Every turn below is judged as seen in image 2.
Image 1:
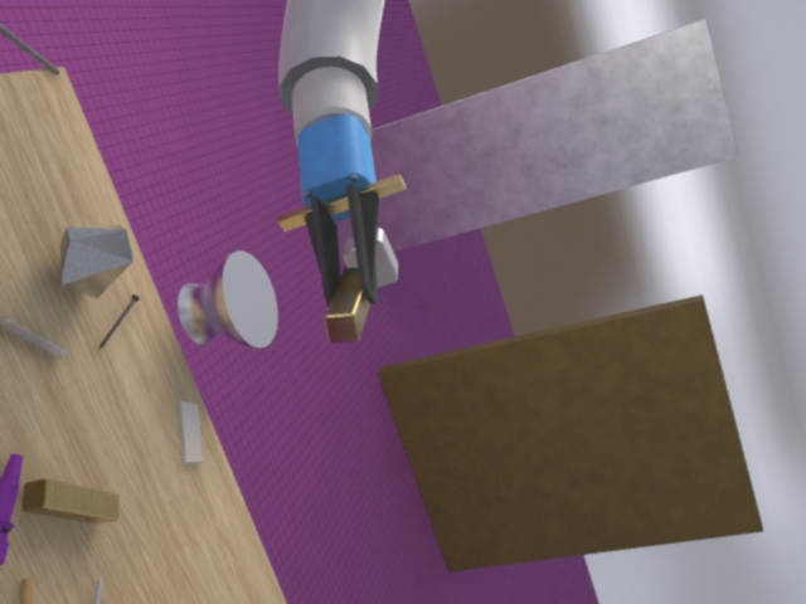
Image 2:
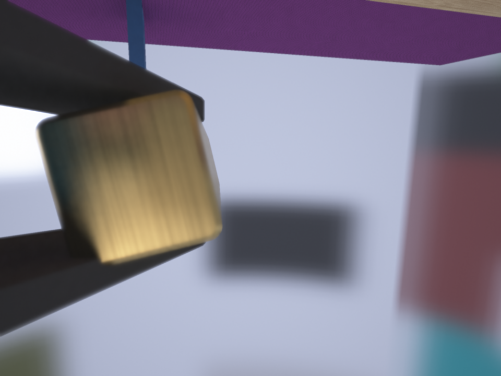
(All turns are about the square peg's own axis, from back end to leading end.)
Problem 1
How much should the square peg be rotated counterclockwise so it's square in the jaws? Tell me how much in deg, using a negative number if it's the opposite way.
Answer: -13
